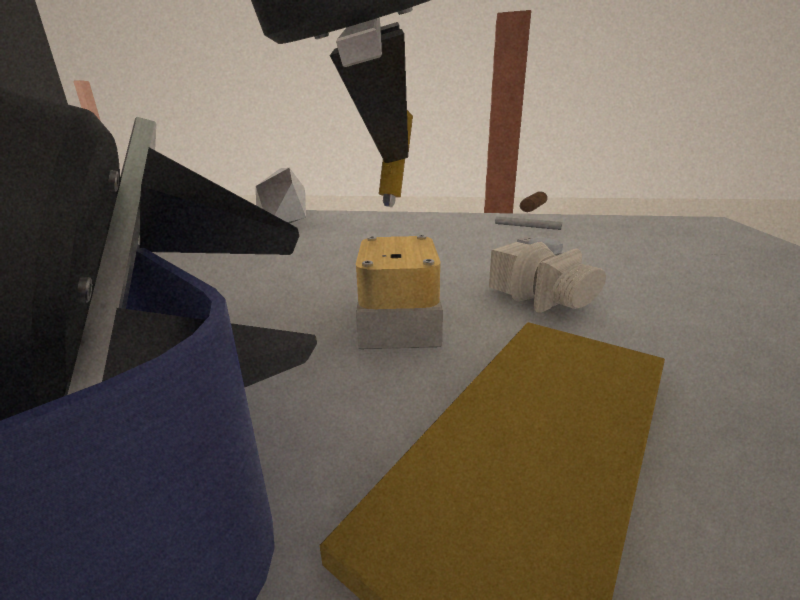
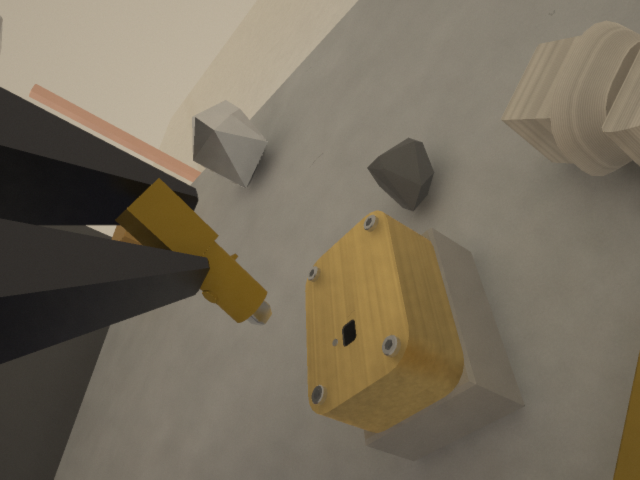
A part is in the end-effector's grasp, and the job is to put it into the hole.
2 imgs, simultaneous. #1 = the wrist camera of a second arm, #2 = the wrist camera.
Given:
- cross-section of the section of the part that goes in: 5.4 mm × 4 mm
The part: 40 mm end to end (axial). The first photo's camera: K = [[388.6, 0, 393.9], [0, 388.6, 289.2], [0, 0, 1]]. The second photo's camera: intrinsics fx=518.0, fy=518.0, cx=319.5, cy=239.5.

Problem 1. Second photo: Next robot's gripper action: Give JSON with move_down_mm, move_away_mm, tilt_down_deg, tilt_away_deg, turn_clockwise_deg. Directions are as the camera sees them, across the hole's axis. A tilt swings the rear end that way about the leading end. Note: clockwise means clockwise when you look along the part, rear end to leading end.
{"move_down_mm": -5.1, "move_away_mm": 1.0, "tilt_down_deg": 19, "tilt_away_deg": -6, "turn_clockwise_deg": -25}
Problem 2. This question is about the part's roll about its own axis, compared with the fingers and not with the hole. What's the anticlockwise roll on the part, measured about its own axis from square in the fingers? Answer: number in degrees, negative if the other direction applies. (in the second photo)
-30
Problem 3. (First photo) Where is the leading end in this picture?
x=388, y=206
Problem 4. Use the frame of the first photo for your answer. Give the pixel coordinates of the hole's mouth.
x=395, y=256
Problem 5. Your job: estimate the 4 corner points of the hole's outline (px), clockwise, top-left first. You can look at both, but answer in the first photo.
x=390, y=254, x=400, y=253, x=401, y=257, x=390, y=258
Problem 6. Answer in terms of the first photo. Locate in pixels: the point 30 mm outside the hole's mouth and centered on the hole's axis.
x=394, y=190
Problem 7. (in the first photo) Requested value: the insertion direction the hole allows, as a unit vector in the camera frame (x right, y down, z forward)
[0.03, 0.92, 0.39]
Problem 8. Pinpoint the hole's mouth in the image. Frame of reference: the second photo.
x=349, y=332
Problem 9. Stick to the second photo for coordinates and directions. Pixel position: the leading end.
x=266, y=319
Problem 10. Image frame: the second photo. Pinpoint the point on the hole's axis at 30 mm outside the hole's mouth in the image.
x=251, y=289
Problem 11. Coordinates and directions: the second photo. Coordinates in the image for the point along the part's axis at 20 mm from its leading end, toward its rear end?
x=204, y=262
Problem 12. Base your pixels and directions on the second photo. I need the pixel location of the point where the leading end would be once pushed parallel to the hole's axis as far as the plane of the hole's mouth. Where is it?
x=343, y=352
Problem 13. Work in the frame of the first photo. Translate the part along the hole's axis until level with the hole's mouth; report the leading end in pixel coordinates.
x=390, y=259
